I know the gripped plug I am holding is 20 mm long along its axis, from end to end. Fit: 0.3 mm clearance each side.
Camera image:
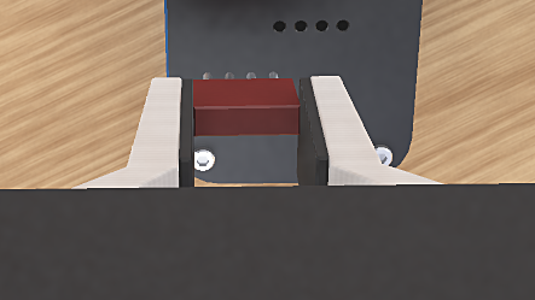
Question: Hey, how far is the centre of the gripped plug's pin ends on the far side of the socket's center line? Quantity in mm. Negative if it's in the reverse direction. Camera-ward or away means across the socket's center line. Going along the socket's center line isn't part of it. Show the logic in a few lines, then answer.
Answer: Tip at (240, 76), socket at (311, 26)
Gap along the axis ≈ 8.0 mm
Pushed straight in, it lands at (238, 55)
Its miss has a component of 15.9 px farther from the camera
Scale that way ≈ 5.44 px/mm
Offset = 15.9 / 5.44 = 2.9 mm
Final answer: 2.9
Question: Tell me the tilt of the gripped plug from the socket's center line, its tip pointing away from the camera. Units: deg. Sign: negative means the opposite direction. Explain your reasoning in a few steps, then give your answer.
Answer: If it were straight, the gripped plug would be seen about 27° from end-on
It's seen about 19° from end-on
Its tail end leans 27 - 19 = 8° closer to the camera, so its tip points farther from the camera
Final answer: 8
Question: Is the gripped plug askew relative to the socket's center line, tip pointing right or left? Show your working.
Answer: Tip at (240, 76)
10 mm back along its center line: (243, 97)
If it were straight, that would be at (242, 105)
The difference has a component of 2.1 px right
At about 6.64 px/mm, that's 2.1 / 6.64 = 0.3 mm
Its tail end leans asin(0.3 / 10) = 2° that way, so its tip points left
Final answer: Left
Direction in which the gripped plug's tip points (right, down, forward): [-0.02, -0.24, 0.97]
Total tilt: 8°
